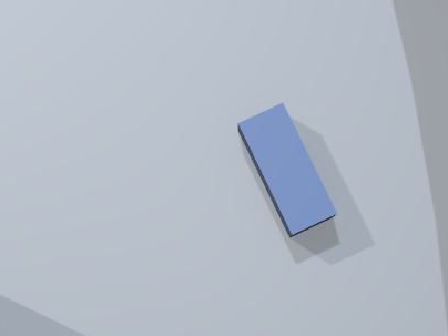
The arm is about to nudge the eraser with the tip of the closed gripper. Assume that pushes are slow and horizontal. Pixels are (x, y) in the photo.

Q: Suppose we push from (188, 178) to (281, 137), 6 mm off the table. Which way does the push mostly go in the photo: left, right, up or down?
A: right

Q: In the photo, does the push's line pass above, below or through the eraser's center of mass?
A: Above it

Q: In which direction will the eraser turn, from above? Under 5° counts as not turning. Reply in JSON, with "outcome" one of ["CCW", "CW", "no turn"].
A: {"outcome": "CW"}
